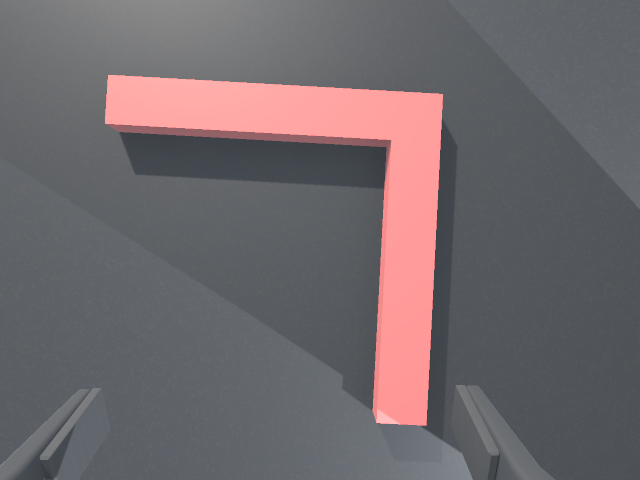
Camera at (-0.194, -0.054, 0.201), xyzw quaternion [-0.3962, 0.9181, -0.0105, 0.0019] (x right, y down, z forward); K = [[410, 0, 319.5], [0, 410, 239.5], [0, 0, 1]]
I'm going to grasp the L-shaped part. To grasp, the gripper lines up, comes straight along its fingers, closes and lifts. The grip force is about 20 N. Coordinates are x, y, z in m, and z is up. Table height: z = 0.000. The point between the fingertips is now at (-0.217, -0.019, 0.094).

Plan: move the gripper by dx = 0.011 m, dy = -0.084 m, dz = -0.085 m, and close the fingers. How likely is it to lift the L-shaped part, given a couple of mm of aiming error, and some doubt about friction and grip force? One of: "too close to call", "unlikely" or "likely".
likely
